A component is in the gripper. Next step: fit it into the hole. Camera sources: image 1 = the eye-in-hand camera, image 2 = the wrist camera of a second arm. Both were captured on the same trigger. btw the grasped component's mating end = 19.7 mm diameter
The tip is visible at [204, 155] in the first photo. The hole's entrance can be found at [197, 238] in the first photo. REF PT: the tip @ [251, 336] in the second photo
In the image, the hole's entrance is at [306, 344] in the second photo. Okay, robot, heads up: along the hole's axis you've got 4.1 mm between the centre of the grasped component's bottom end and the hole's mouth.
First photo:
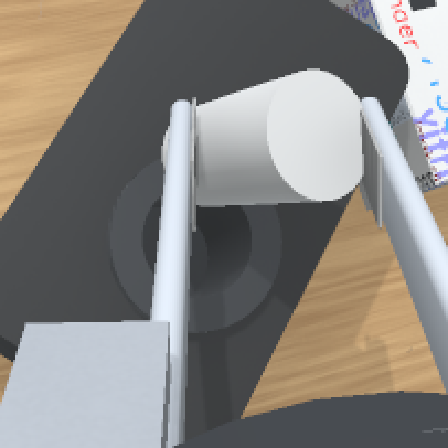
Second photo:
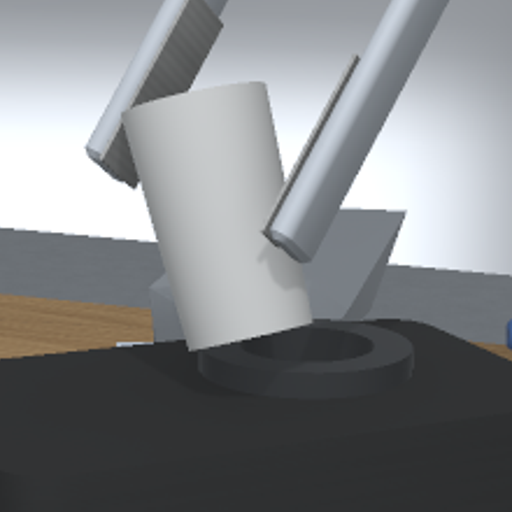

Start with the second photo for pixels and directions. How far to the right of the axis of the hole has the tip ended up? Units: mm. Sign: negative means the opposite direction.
-8
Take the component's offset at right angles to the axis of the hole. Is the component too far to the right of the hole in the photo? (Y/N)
N
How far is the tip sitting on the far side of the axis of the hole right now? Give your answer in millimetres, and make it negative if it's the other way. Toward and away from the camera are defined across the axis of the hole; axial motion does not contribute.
-12
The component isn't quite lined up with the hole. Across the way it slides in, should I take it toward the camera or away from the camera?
away
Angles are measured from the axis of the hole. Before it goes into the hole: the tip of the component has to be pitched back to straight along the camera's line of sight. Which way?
Away from the lens
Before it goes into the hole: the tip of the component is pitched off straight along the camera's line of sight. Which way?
Toward the lens
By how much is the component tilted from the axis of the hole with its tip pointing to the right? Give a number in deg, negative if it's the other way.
14
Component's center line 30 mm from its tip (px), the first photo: [303, 137]
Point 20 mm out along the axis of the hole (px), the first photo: [224, 225]
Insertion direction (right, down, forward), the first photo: [-0.24, 0.35, 0.91]
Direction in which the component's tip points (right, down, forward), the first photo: [-0.54, 0.25, 0.80]
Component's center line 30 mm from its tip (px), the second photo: [201, 130]
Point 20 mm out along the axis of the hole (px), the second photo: [308, 213]
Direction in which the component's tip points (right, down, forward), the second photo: [0.22, 0.97, 0.14]
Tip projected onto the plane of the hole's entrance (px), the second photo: [251, 364]
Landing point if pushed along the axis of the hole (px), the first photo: [199, 159]
